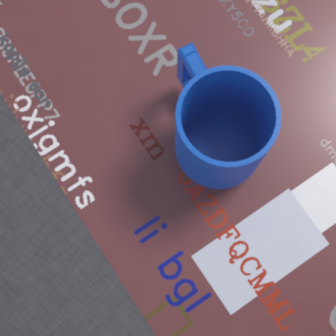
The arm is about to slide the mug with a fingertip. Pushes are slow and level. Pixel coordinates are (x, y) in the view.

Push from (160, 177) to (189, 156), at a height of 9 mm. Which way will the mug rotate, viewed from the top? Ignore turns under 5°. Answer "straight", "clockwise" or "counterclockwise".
straight
